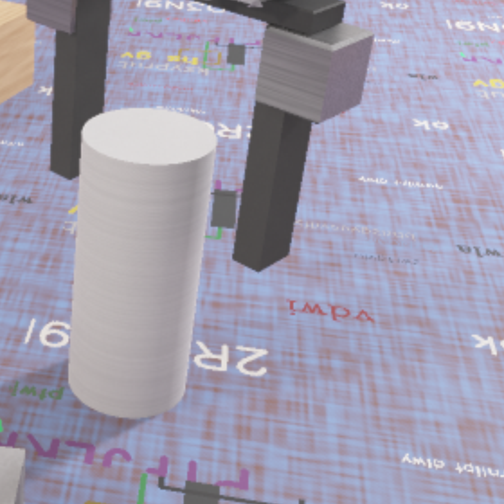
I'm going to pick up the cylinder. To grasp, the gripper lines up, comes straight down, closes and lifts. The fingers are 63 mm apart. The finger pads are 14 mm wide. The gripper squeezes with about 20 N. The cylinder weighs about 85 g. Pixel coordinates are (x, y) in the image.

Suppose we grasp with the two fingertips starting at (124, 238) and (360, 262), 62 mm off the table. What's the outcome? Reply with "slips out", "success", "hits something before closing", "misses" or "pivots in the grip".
hits something before closing
